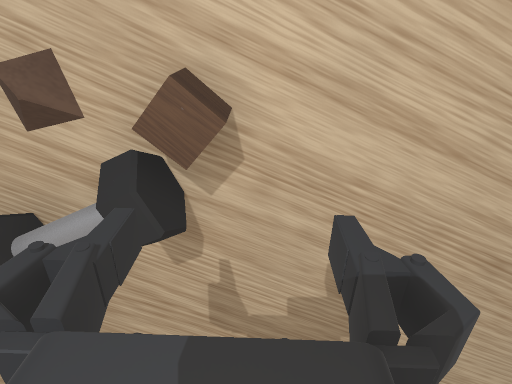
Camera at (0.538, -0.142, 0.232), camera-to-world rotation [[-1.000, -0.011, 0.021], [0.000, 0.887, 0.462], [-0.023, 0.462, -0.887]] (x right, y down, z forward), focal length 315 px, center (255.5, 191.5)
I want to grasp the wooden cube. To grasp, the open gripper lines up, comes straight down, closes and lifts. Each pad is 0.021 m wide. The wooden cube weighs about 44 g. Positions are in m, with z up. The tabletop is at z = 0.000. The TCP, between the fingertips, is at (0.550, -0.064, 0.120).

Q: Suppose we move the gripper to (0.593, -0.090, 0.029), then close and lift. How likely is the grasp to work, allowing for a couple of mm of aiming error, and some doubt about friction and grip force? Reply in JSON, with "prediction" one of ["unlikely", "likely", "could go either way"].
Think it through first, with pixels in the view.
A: Open fingertips: (115, 116) and (242, 120)
Their height above the table: 0.029 m
Way in: clear.
The fingers overlap it by 0.013 m from their tips.
Width at the pads: 0.058 m
Once gripped, the pads press on it head-on.
Weight: about 44 g
Center of mass: (185, 117), 0.002 m horizontally from the middle of where it's gripped
The pads can hold that.
Answer: {"prediction": "likely"}

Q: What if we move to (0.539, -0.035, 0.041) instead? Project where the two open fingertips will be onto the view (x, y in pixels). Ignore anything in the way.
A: (200, 200) and (319, 204)

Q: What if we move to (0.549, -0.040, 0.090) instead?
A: (166, 234) and (316, 239)

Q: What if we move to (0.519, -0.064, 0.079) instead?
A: (220, 187) and (373, 192)

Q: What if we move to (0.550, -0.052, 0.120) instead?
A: (143, 251) and (327, 257)

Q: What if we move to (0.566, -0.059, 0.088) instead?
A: (131, 202) and (288, 207)

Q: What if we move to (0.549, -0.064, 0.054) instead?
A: (177, 168) and (312, 173)

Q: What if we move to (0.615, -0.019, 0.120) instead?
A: (24, 302) and (188, 308)

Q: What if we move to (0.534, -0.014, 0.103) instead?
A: (192, 286) and (342, 292)
